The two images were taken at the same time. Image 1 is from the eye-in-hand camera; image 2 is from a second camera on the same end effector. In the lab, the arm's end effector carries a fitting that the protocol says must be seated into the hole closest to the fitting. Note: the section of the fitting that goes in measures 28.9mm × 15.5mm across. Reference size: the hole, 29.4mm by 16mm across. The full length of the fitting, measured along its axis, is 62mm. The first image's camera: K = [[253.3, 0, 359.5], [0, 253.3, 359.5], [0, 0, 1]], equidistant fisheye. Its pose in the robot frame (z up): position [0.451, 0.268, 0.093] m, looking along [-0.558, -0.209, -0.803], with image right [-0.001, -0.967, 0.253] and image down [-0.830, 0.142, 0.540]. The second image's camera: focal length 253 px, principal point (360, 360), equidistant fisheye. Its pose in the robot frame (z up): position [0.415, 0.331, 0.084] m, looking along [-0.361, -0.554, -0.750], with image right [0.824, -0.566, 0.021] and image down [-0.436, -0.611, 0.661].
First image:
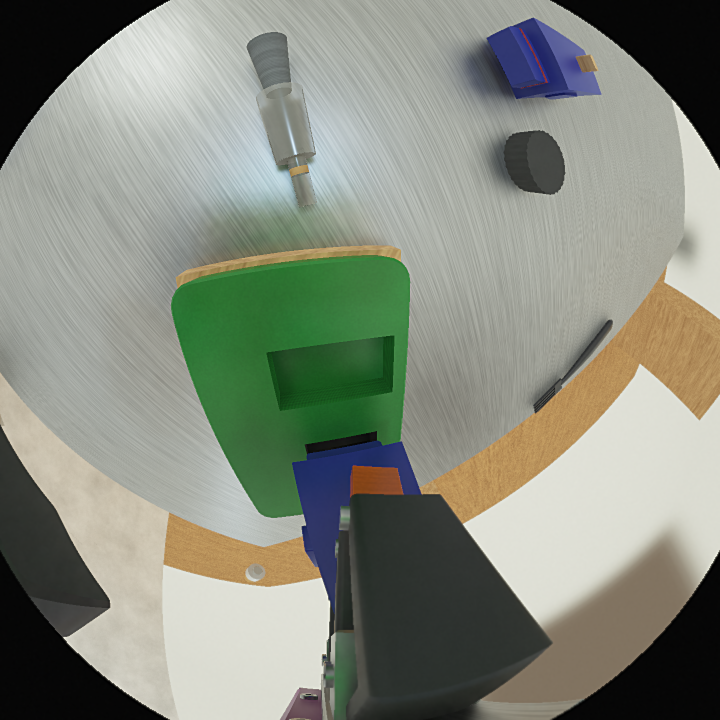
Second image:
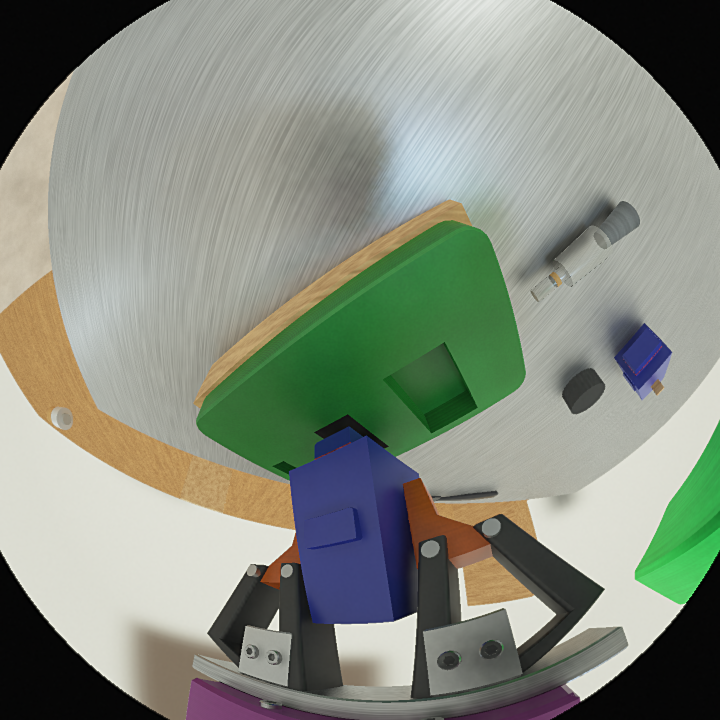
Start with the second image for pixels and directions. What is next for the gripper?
It's lined up and straight, so guide it straight in.
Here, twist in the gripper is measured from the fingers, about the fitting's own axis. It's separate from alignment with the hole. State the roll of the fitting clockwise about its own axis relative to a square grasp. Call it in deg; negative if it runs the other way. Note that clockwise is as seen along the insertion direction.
-9
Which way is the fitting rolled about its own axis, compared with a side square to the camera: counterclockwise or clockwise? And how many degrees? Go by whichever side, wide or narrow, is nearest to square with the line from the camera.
Counterclockwise, 32°
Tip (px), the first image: (344, 459)
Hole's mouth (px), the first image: (342, 451)
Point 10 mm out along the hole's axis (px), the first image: (348, 469)
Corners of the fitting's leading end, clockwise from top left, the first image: (308, 453), (377, 440), (377, 464), (313, 476)
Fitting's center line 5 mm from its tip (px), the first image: (347, 469)
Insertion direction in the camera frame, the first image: [-0.25, -0.44, 0.86]
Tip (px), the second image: (354, 450)
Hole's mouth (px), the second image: (353, 440)
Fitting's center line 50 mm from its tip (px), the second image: (374, 581)
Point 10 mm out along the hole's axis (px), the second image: (356, 461)
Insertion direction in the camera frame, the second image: [-0.12, -0.60, 0.79]
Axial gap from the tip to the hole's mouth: 4.7 mm
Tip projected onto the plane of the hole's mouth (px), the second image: (353, 440)
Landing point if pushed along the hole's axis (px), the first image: (342, 451)
